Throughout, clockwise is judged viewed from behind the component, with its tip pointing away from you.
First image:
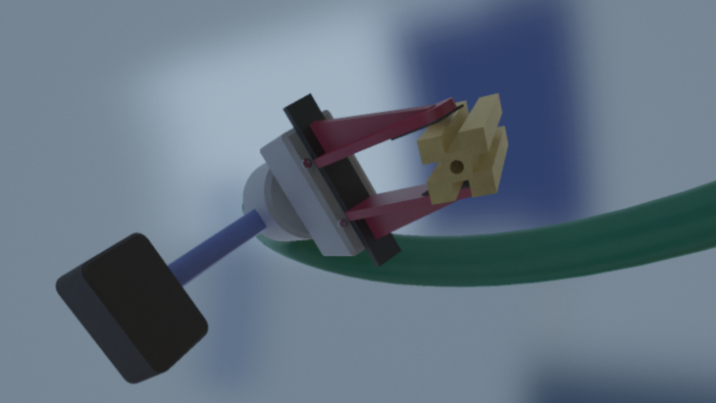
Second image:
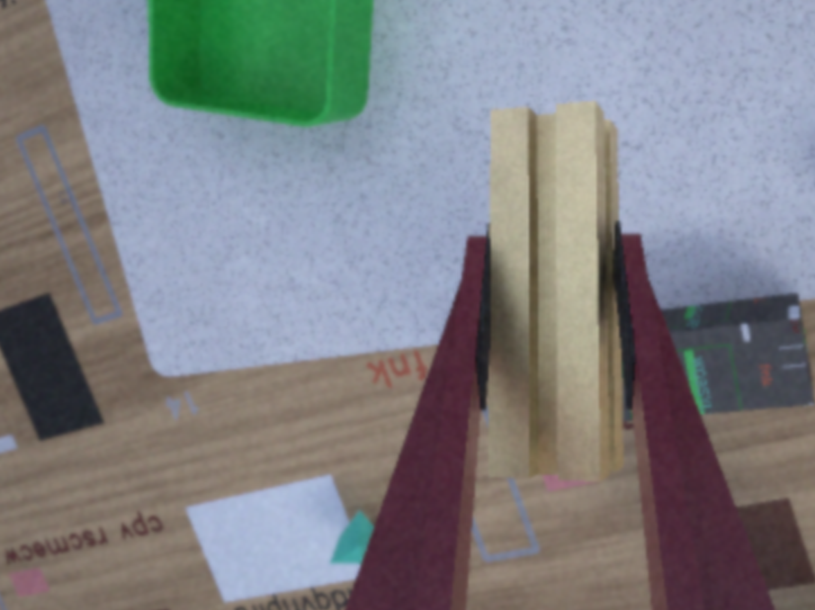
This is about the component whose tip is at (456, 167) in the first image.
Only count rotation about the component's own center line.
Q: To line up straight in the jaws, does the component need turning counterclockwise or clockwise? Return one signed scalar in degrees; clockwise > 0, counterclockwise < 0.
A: +16

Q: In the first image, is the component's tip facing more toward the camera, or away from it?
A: toward
